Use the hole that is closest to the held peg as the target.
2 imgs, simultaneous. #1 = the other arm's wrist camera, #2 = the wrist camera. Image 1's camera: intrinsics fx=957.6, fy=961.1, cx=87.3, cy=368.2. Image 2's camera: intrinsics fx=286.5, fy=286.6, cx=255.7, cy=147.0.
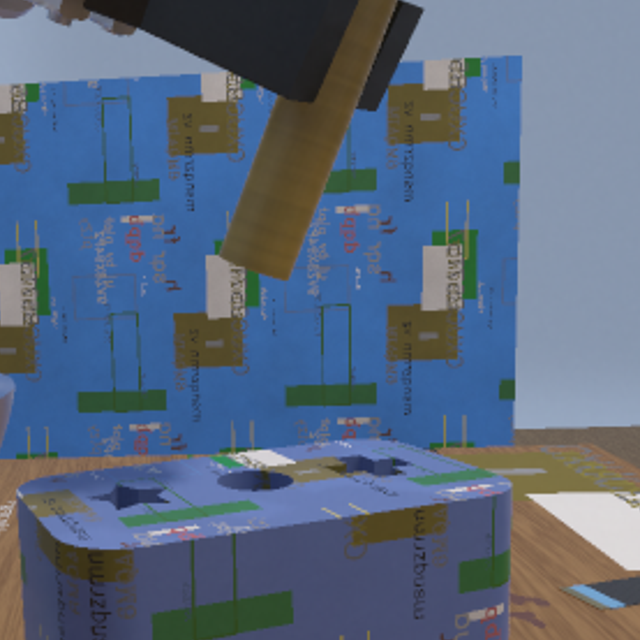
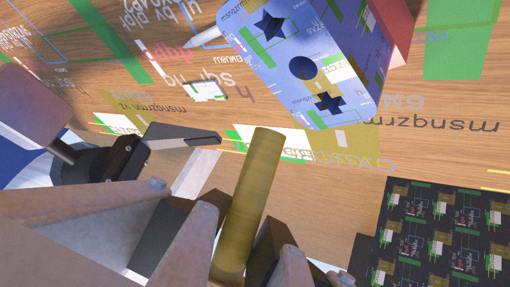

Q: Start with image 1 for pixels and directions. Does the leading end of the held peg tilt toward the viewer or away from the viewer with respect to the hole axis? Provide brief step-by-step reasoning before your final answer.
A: If it were straight, the held peg would be seen about 87° from end-on
It's seen about 84° from end-on
Its back end leans 87 - 84 = 3° toward the viewer, so its leading end points away from the viewer
Answer: Away

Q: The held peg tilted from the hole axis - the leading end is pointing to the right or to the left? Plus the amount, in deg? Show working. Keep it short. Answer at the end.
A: Leading end at (253, 267)
30 mm back along its center line: (313, 107)
If it were straight, that would be at (250, 100)
The difference has a component of 63.5 px to the right
At about 5.72 px/mm, that's 63.5 / 5.72 = 11.1 mm
Its back end leans asin(11.1 / 30) = 22° that way, so its leading end points to the left
Answer: Left, 22°
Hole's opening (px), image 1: (254, 480)
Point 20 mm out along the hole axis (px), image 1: (252, 377)
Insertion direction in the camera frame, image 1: [0.04, 0.99, 0.15]
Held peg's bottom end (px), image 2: (270, 132)
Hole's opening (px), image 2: (302, 68)
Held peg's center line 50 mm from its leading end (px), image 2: (232, 251)
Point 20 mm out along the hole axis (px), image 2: (288, 97)
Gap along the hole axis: 40.6 mm
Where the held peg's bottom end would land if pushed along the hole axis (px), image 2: (301, 69)
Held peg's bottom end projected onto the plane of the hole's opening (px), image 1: (257, 481)

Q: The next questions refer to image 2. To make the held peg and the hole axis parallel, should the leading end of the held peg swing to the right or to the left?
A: Right

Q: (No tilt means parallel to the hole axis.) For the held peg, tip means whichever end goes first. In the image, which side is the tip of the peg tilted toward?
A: Left
